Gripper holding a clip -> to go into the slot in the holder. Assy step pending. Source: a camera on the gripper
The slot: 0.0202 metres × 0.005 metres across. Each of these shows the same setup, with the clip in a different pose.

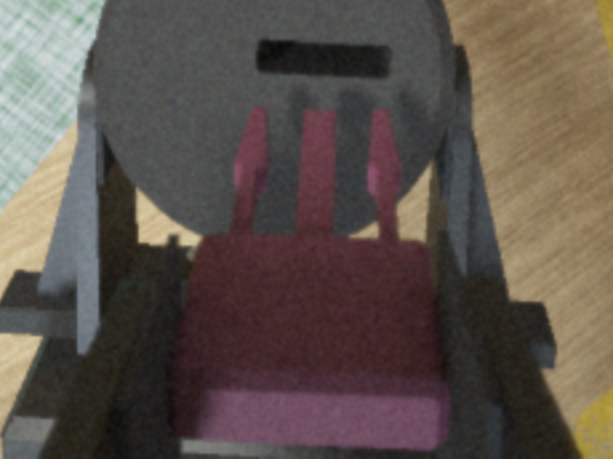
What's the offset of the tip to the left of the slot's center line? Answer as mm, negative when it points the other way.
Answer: 0.1

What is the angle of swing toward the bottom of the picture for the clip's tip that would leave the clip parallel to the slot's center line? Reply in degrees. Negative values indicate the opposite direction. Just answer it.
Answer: 18

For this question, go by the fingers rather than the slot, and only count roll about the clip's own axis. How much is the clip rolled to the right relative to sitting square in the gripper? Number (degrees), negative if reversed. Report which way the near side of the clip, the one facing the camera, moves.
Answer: 0

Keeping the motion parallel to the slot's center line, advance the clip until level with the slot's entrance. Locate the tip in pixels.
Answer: x=322, y=90

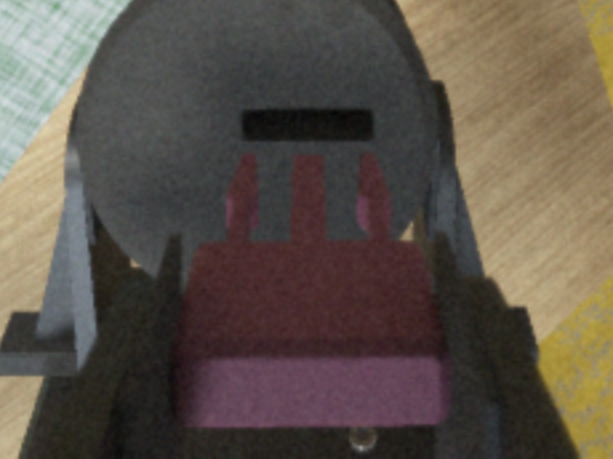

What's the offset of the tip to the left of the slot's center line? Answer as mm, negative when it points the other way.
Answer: 0.0

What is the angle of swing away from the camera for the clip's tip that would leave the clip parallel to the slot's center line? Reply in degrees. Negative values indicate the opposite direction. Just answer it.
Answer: 0

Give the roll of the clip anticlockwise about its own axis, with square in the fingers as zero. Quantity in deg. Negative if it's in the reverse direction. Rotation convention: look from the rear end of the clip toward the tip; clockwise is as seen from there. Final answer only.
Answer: 0

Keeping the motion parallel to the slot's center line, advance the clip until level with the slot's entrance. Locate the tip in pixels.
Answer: x=307, y=124

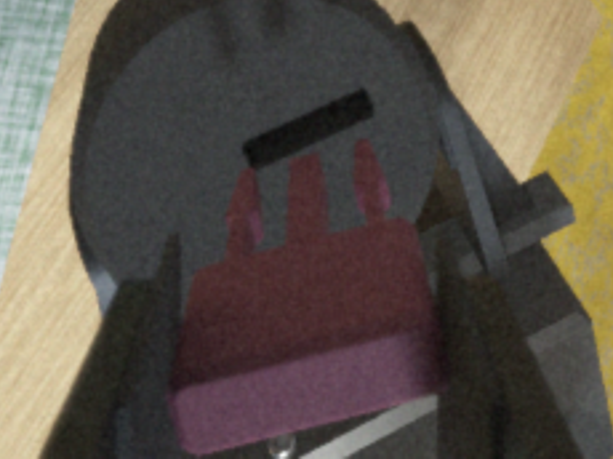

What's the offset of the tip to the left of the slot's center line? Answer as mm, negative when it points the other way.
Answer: 2.1

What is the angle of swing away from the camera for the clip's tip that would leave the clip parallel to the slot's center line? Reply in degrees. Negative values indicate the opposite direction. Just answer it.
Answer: -8

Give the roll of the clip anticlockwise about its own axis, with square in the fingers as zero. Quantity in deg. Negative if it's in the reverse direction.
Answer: 14

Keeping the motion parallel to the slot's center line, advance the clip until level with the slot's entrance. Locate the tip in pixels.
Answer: x=292, y=126

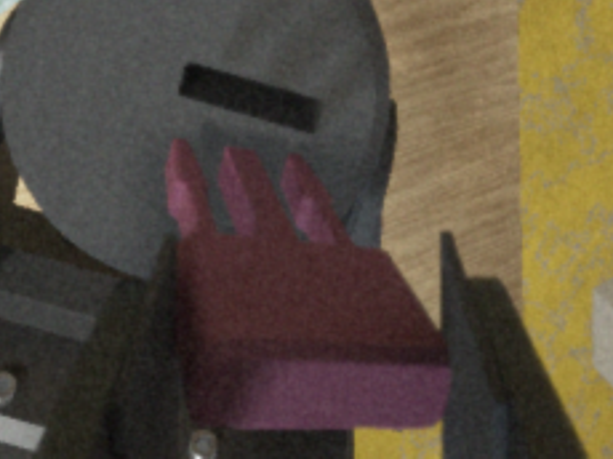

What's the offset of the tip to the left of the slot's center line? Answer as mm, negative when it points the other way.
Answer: 0.5

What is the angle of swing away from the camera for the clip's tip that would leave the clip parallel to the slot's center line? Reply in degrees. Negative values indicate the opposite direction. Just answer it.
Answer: 2

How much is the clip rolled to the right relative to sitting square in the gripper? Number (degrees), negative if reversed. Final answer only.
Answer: 16

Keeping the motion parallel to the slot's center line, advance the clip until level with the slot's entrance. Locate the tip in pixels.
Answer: x=239, y=139

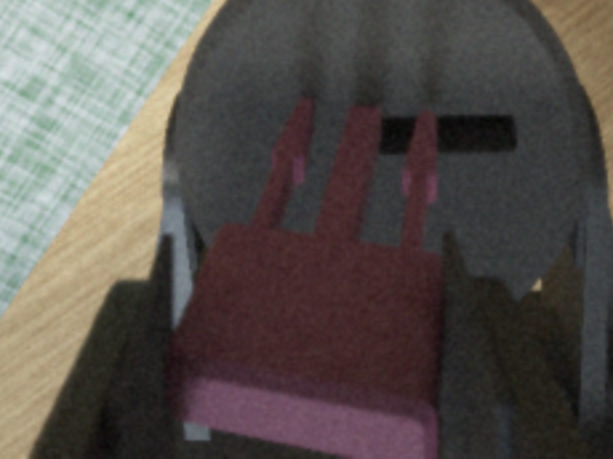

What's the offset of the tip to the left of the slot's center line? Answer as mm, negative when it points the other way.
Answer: 9.0

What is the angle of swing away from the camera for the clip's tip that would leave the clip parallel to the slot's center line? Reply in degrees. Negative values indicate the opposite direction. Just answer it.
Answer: 15

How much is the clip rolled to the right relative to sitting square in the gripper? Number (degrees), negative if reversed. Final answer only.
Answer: -2

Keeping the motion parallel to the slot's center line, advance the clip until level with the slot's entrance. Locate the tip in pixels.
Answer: x=366, y=112

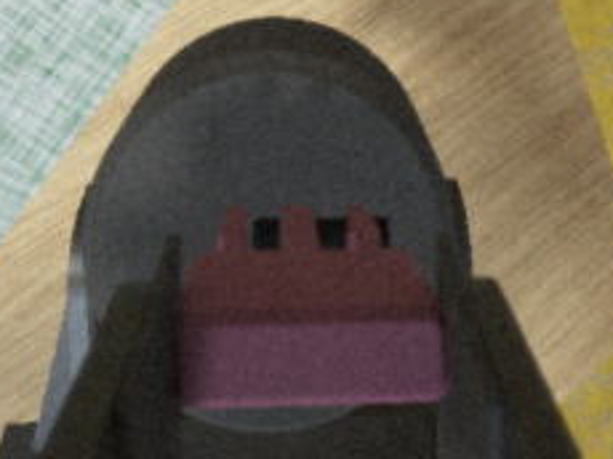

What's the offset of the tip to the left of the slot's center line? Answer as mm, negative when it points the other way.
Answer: 3.5

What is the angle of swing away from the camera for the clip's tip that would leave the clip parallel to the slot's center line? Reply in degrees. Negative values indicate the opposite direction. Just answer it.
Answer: -10

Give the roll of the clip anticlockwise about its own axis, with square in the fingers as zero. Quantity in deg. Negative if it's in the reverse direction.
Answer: 0

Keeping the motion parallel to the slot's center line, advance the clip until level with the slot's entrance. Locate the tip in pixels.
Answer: x=296, y=185

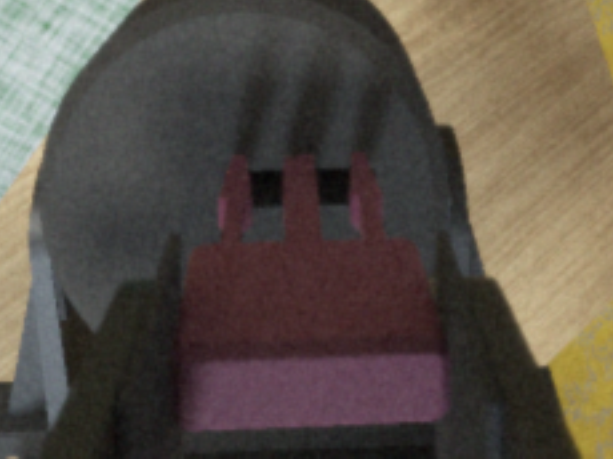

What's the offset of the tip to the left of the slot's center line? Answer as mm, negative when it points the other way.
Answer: 0.3

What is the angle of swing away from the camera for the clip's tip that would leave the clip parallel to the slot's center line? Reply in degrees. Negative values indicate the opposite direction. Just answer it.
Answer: 0

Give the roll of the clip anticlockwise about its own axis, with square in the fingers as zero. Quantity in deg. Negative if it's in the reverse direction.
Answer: 0

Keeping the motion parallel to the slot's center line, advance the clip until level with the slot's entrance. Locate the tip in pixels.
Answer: x=298, y=168

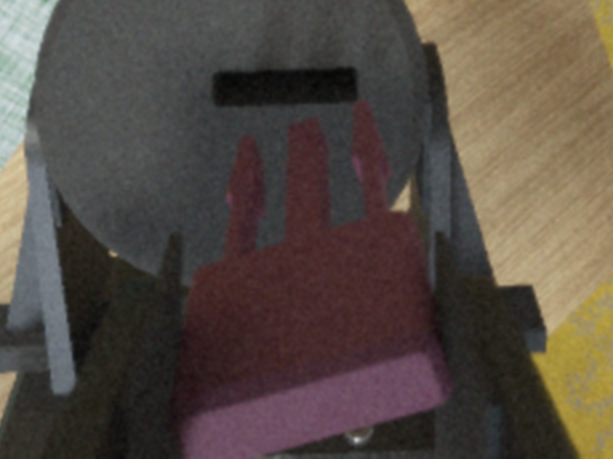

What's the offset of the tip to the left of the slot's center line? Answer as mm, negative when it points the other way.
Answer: -3.2

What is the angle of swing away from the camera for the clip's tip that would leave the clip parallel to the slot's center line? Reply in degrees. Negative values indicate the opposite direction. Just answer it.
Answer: 10

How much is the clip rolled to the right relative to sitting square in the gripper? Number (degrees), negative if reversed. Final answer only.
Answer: -18

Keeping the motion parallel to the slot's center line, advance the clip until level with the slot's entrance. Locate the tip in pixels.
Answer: x=308, y=116
